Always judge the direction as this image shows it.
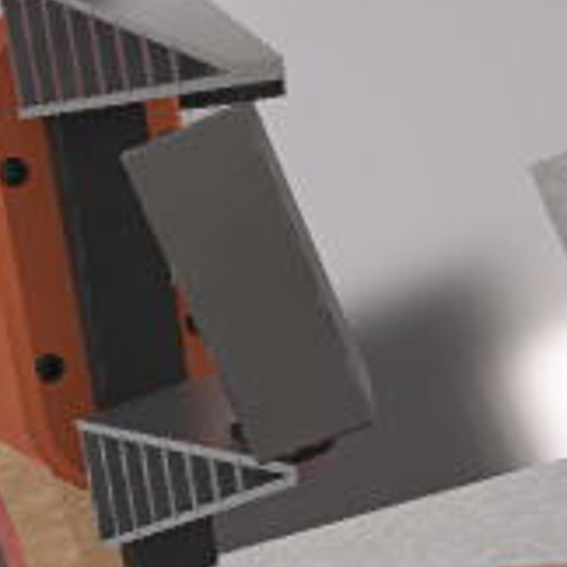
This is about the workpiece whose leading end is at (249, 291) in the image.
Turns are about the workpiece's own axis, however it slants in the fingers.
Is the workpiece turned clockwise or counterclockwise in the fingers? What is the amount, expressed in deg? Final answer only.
Counterclockwise, 15 degrees

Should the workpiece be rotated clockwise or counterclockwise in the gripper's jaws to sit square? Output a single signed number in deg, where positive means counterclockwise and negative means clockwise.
-15
